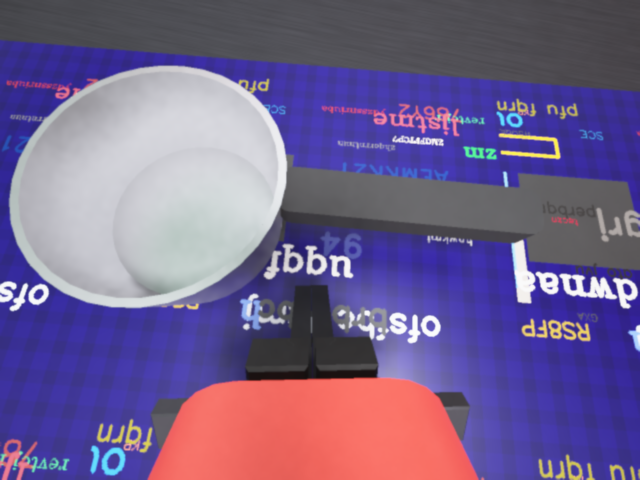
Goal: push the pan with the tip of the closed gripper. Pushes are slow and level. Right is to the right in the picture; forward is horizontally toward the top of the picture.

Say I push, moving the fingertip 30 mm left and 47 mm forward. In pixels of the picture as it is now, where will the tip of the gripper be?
(254, 210)

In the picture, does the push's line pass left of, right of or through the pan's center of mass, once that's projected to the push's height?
Right of it

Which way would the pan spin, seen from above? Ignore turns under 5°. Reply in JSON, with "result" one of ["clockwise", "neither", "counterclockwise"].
{"result": "counterclockwise"}
